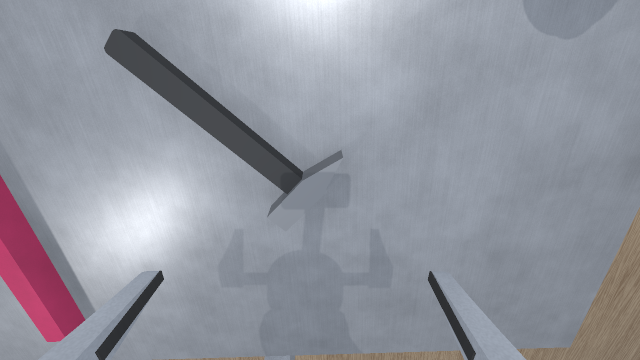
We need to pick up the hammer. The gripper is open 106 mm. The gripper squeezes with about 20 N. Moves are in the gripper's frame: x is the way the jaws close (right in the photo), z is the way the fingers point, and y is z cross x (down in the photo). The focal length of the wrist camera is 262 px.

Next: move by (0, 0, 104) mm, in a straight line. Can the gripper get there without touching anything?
Yes.

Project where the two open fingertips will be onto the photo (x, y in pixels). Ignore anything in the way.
(238, 175) and (377, 175)

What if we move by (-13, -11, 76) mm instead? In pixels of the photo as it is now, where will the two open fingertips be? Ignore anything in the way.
(204, 176) and (367, 176)
